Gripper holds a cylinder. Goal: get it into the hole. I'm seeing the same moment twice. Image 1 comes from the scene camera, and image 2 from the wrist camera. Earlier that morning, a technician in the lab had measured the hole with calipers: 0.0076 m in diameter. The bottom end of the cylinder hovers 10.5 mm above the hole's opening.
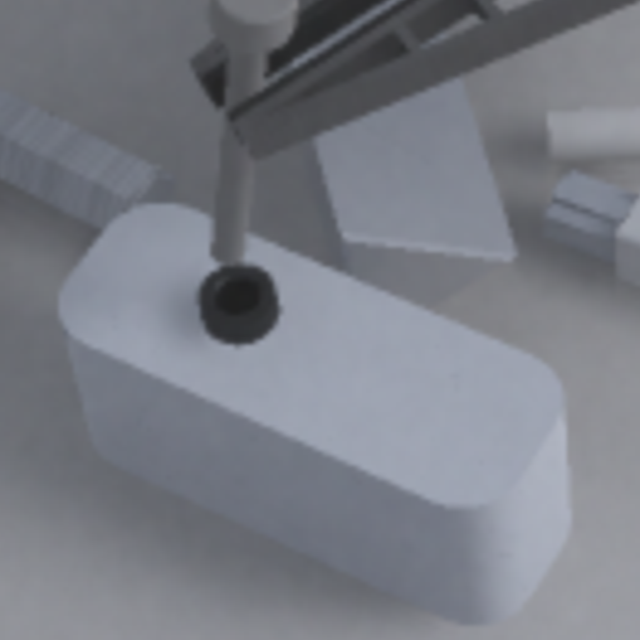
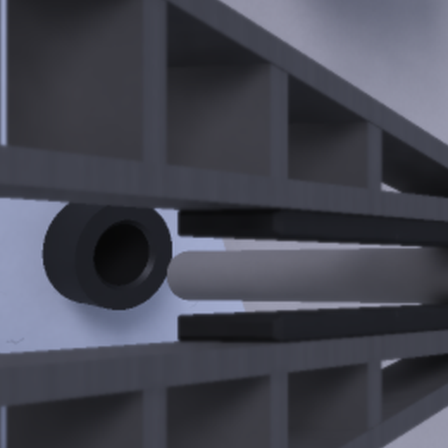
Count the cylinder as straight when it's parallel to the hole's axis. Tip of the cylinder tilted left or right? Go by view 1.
Left
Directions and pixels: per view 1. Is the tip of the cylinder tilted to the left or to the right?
The tip is tilted to the left.
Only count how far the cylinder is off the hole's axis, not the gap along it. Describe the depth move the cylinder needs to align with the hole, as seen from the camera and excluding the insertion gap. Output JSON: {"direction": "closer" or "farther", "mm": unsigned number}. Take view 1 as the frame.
{"direction": "closer", "mm": 0.9}
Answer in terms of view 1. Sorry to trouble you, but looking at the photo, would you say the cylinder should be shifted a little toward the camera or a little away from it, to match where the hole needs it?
toward
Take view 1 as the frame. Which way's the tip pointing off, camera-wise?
Away from the camera.
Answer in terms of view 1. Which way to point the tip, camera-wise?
Toward the camera.
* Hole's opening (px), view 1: [237, 294]
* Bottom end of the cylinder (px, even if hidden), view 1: [227, 254]
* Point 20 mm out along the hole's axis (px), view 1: [224, 223]
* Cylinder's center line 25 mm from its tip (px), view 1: [236, 170]
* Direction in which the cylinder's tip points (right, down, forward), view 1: [-0.09, 0.55, 0.83]
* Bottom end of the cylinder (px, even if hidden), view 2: [186, 275]
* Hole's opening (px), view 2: [125, 255]
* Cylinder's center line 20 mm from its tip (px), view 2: [299, 275]
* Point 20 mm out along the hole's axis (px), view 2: [245, 279]
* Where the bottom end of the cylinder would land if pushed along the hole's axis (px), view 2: [124, 263]
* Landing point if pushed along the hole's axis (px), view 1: [234, 290]
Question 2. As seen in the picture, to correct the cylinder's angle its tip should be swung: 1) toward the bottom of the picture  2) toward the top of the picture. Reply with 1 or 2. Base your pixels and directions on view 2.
2
